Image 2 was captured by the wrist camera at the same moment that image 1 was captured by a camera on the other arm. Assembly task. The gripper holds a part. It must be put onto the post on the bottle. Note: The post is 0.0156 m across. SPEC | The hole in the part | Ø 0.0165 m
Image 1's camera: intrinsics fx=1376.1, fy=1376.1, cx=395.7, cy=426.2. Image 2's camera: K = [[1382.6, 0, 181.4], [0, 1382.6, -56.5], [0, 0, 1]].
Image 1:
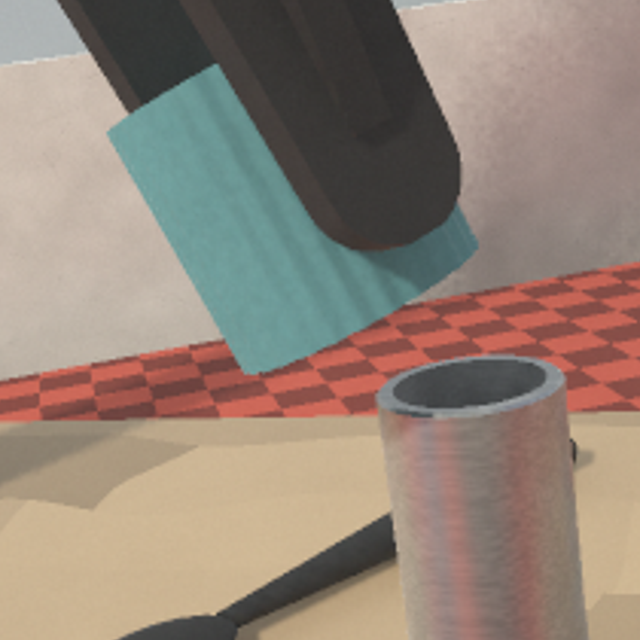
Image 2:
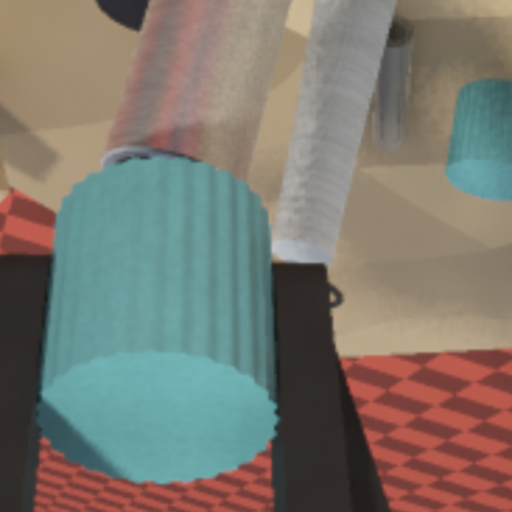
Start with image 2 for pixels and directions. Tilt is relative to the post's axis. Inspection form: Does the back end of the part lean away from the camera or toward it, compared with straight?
The back end leans 19° toward the camera.
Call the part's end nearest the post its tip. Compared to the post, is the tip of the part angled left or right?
Left.
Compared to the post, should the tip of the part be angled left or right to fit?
Right.
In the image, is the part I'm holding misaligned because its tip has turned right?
No
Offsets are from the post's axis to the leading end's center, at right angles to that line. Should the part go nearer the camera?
No
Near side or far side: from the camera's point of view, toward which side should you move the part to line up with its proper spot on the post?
Far side
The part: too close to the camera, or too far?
Too close
